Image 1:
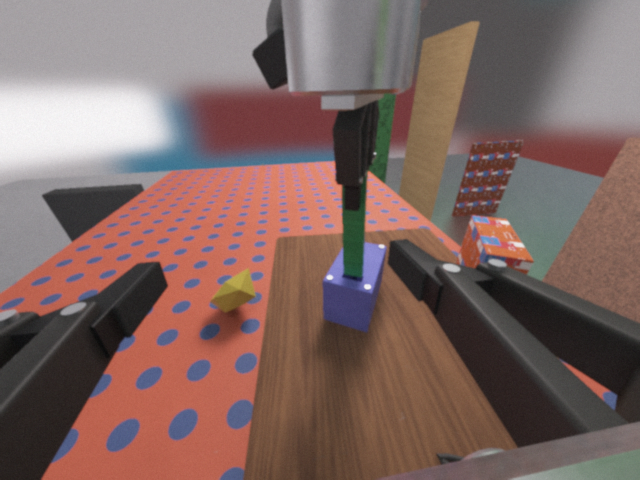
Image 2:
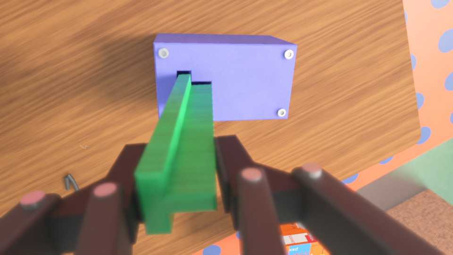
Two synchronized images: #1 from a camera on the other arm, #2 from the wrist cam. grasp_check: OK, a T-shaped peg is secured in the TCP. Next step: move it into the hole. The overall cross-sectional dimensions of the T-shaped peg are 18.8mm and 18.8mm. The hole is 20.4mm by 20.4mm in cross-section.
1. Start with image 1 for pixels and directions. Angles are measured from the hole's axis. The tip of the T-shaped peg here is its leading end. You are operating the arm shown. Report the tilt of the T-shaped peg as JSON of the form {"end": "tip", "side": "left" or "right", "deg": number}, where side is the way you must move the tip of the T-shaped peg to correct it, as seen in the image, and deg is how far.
{"end": "tip", "side": "left", "deg": 2}

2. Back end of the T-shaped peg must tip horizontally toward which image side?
Right

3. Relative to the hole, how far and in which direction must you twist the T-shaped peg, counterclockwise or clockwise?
Twist it 4° clockwise.

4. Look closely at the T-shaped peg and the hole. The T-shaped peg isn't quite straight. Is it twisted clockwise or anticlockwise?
anticlockwise

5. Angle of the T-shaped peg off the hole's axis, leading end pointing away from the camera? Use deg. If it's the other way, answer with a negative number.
6

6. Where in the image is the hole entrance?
(354, 273)

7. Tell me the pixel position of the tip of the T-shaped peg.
(354, 270)

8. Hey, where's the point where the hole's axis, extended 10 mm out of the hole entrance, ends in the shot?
(354, 265)

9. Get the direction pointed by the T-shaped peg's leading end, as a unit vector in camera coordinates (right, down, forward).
[0.08, 0.80, 0.60]

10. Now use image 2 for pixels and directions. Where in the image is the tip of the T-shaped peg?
(196, 89)

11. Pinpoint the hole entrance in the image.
(194, 87)

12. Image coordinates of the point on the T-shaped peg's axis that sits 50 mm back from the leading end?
(191, 119)

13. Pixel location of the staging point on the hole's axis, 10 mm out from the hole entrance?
(195, 92)

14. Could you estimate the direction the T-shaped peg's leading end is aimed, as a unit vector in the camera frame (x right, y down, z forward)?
[-0.06, -0.39, 0.92]

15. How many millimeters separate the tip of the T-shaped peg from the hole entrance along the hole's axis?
3.3 mm

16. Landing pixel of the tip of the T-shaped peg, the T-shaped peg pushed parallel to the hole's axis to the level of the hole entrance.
(195, 87)

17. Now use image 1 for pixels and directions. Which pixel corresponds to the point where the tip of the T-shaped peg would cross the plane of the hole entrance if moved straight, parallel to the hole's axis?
(354, 272)
